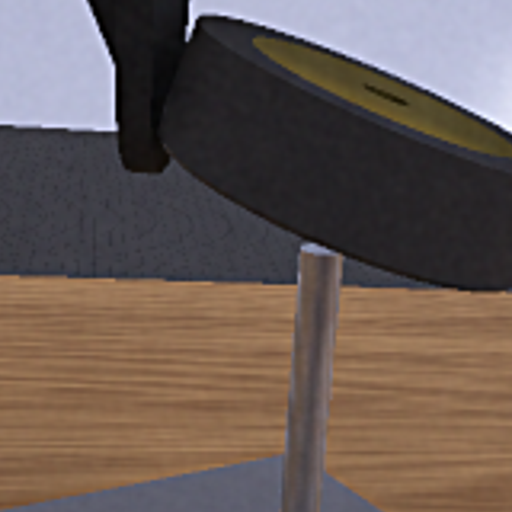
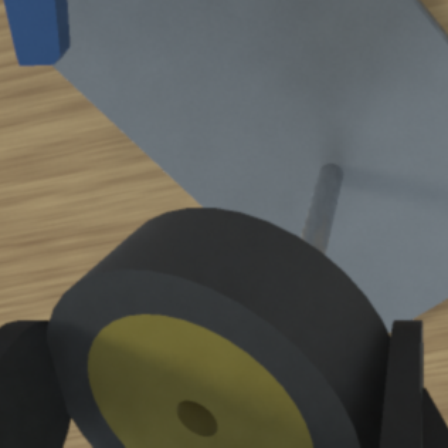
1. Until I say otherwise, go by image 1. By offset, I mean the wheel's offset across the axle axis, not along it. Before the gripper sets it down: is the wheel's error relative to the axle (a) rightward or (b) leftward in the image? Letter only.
a

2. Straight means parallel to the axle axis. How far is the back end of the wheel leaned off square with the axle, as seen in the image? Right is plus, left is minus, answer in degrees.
17.5°

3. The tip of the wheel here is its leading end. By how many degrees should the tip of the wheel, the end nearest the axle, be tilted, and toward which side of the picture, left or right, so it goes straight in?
17.5° to the right

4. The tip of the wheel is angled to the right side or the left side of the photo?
It is angled to the left side.

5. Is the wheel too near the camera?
Yes

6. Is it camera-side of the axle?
Yes.
